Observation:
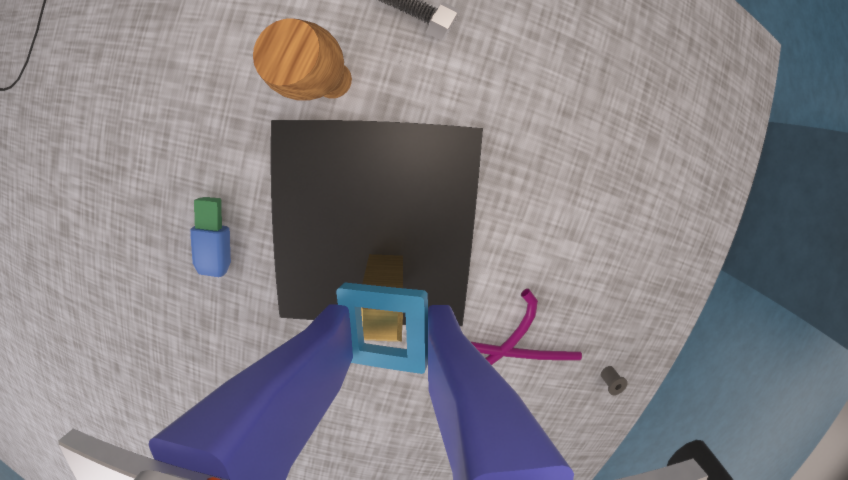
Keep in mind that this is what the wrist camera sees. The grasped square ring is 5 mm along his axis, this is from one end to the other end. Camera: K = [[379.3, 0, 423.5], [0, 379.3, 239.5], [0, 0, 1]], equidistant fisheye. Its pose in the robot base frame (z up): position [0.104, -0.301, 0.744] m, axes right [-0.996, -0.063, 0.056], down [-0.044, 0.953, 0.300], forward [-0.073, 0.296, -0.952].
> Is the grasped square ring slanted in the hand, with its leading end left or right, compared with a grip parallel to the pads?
right
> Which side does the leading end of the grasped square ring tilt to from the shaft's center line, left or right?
right
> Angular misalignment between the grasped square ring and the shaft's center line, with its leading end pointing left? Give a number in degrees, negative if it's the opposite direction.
-17
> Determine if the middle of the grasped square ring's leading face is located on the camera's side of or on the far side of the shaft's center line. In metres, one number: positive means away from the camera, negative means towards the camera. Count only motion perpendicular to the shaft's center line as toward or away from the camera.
-0.0064
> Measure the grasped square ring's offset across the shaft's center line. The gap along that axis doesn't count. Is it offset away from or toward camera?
Toward
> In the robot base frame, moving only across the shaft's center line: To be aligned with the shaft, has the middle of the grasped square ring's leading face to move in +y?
yes
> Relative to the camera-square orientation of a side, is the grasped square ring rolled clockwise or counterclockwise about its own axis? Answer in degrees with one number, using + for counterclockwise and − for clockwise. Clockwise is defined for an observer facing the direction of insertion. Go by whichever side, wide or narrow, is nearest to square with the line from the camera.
31
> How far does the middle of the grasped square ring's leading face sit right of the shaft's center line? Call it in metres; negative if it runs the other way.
0.0021
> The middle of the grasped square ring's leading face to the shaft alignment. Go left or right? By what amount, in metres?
0.0021 m left
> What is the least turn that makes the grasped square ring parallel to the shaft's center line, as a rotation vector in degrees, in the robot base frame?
[1, -17, 0]
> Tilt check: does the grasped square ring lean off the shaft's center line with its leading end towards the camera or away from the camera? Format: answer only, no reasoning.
towards
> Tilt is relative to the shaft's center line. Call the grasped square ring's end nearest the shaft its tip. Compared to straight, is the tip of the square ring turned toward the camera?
Yes
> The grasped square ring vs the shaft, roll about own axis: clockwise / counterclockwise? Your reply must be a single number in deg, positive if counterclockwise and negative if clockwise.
4
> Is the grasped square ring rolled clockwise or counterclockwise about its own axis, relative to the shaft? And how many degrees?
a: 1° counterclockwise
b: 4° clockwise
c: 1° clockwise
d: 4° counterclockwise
d
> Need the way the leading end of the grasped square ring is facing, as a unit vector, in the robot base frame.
[-0.29, -0.02, -0.96]
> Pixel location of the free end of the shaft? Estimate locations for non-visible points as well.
(380, 325)
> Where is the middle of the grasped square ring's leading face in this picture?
(385, 325)
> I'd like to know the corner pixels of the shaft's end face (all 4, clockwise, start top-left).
(362, 309), (397, 310), (396, 340), (363, 338)
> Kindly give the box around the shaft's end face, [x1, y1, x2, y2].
[362, 309, 397, 340]
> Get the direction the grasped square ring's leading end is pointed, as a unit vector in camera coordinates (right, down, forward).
[0.23, -0.30, 0.93]
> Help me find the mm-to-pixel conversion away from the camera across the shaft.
2.2
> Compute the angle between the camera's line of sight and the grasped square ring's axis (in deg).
36
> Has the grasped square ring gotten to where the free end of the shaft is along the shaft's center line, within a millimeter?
no
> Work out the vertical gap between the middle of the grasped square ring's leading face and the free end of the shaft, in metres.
0.0108
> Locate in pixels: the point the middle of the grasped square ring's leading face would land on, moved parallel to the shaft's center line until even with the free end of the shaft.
(386, 310)
